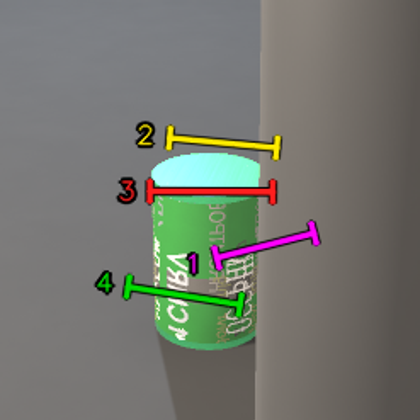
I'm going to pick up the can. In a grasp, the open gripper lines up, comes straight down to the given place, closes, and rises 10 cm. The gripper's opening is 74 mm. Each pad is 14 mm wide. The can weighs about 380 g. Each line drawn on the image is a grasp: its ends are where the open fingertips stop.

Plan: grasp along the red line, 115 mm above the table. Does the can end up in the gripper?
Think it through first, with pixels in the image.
Open fingertips: (149, 191) and (272, 192)
Way in: clear.
Between the pads: nothing. They close 5 mm short of it.
Answer: No.
